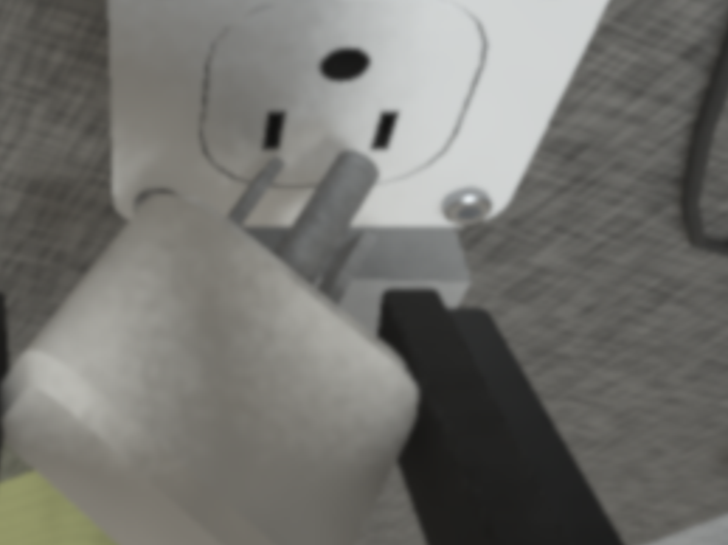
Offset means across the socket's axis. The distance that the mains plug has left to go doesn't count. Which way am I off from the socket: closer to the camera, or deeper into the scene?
Deeper into the scene.

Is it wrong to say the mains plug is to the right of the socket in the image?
Yes

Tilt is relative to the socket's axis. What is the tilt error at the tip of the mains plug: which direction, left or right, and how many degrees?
Right, 33.7°

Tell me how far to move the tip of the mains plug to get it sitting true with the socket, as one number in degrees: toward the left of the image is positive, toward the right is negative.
33.7°

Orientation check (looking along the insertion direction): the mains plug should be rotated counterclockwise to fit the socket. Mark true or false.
True
